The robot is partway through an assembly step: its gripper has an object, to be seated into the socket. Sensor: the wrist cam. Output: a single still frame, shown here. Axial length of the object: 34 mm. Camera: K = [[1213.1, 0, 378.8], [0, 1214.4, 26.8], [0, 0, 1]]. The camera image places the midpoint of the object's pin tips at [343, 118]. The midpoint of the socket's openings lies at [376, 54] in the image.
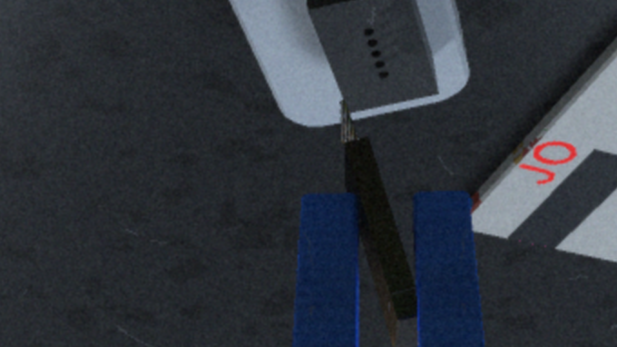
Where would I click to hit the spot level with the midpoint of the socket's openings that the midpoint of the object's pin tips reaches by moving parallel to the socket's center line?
[339, 75]
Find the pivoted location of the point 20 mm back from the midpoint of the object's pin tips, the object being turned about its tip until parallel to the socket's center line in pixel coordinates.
[353, 232]
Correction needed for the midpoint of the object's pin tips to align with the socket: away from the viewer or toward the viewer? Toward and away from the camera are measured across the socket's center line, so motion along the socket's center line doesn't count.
toward
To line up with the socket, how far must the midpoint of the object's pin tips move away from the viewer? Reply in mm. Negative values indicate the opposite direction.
-3.9
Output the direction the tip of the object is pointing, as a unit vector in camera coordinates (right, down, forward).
[-0.28, -0.82, 0.51]
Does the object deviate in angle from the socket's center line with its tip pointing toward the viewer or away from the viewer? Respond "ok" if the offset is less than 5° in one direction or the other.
toward
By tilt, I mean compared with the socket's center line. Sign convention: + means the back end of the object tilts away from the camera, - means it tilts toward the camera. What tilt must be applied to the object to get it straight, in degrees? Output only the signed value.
-12
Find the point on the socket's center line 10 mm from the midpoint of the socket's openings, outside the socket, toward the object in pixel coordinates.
[382, 105]
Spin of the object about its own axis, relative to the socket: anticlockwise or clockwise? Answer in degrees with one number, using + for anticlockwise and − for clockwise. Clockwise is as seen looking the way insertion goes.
-12
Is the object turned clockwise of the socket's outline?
Yes.
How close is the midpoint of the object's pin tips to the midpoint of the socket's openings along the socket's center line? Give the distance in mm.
8.4 mm
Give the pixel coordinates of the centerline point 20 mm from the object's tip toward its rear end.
[380, 240]
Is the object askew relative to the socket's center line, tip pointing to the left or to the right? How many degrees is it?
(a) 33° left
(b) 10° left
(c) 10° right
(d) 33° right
b
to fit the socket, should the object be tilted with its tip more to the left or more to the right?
right
